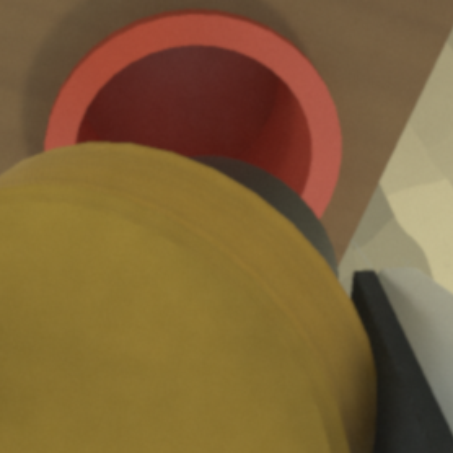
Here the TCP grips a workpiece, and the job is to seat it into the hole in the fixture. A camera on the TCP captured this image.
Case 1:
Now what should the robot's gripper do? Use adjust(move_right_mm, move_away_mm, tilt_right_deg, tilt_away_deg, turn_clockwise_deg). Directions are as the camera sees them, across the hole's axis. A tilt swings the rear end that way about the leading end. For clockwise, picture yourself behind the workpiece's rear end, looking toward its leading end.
adjust(-1.0, -1.5, 26, 6, 0)
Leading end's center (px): (222, 266)
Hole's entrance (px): (193, 159)
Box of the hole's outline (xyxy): [74, 45, 312, 263]
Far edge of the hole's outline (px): (212, 261)
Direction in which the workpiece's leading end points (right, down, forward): [0.43, -0.37, 0.82]
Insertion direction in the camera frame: [-0.02, -0.42, 0.91]
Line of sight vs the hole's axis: 24°
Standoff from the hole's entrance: 25 mm
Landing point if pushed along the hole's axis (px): (203, 168)
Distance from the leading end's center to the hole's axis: 2 mm
